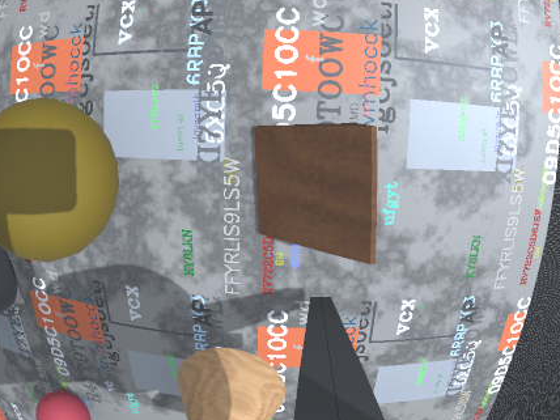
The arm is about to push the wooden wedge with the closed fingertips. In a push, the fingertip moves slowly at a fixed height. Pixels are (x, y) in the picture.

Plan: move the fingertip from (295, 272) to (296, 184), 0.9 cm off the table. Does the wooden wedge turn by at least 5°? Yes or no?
Yes
